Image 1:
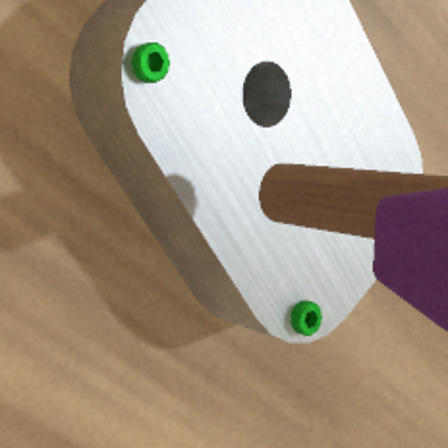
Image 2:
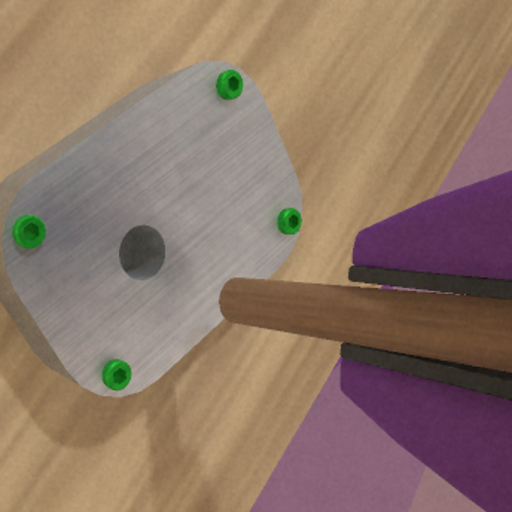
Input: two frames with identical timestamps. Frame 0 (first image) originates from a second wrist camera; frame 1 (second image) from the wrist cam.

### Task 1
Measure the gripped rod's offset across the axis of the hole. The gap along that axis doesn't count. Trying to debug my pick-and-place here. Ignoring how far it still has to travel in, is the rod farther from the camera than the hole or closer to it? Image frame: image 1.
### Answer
Closer

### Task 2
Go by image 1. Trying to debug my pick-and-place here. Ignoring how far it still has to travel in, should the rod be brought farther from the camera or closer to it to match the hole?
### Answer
Farther

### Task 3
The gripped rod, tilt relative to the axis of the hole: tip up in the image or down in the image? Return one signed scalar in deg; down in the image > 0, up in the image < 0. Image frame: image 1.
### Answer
-1

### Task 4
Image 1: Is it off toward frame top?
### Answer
No

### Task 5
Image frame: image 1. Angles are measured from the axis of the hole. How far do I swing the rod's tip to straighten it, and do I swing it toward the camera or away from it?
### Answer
3°, away from the camera
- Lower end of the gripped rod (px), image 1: (280,192)
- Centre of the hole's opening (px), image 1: (267,94)
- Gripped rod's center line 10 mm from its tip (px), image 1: (366,203)
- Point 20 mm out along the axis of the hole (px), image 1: (431,85)
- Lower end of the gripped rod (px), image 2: (236,300)
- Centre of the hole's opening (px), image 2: (142,252)
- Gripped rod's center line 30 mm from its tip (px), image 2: (498,333)
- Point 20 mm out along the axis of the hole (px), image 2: (252,264)
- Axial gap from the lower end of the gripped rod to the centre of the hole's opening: 7.4 mm
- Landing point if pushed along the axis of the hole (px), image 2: (199,293)
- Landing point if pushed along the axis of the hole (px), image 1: (230,187)
